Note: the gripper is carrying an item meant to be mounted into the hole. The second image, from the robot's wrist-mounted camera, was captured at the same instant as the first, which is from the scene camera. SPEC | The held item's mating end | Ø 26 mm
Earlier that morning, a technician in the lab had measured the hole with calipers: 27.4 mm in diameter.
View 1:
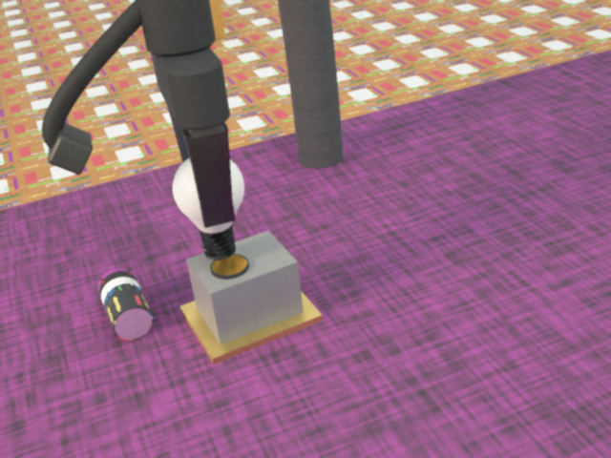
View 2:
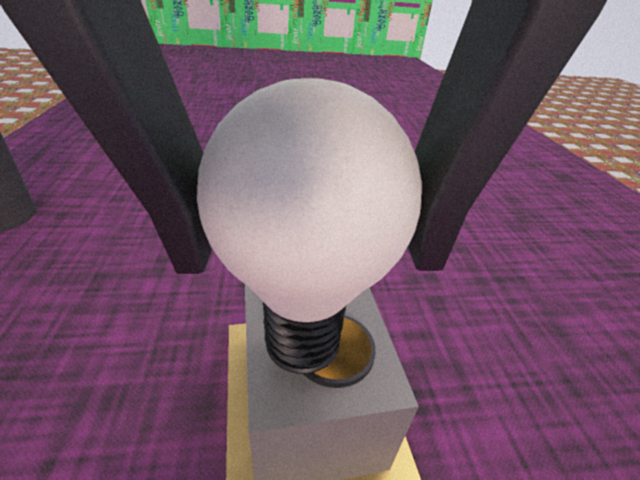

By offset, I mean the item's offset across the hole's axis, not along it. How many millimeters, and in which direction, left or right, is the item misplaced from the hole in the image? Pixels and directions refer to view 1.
5.2 mm, left
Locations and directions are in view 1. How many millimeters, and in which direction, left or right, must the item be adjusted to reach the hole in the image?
5.2 mm, right
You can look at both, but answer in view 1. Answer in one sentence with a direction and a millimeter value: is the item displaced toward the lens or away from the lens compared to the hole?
It is displaced 11.2 mm away from the lens.
